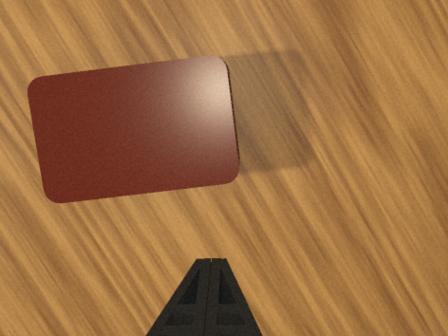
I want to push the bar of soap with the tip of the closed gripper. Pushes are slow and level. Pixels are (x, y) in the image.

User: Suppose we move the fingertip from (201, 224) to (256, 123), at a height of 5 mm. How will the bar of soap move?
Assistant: It slides, and turns counterclockwise by about 25° (seen from above).

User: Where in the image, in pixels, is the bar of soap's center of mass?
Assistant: (140, 127)
